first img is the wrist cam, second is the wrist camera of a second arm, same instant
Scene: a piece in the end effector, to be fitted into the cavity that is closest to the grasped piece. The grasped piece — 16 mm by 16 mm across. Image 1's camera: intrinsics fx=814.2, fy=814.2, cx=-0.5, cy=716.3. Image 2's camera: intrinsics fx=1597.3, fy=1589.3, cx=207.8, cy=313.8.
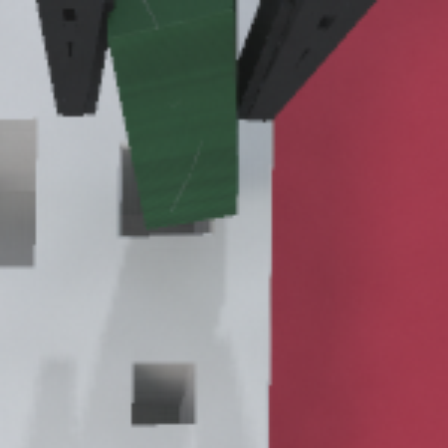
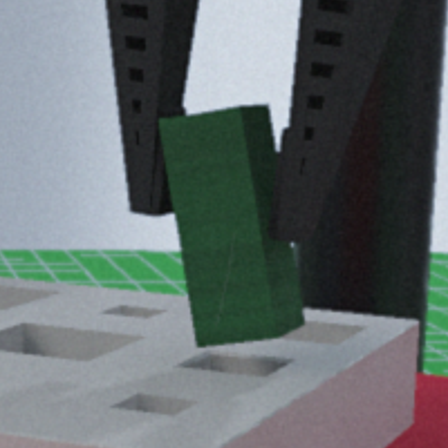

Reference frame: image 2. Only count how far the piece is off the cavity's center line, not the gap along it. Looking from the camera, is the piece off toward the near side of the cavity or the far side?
Near side

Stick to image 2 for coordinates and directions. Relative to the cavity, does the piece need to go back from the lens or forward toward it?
Back from the lens, 3.5 mm.

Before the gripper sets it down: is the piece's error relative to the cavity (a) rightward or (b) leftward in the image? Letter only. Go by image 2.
a

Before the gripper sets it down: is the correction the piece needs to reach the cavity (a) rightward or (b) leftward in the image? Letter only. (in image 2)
b

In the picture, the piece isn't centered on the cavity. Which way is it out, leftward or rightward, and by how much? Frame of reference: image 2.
Rightward, 2.7 mm

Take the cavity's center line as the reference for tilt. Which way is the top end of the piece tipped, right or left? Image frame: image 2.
It's tipped left.

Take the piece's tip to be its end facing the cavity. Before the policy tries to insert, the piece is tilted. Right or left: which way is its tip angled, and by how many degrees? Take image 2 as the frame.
Right, 12 degrees

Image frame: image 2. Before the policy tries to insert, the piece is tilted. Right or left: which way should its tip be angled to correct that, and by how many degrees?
Left, 12 degrees

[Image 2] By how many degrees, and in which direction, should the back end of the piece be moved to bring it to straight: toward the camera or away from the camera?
5°, toward the camera

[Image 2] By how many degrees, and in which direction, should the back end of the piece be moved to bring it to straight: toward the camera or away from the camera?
5°, toward the camera

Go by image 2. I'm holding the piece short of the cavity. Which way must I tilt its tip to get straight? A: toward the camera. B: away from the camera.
B
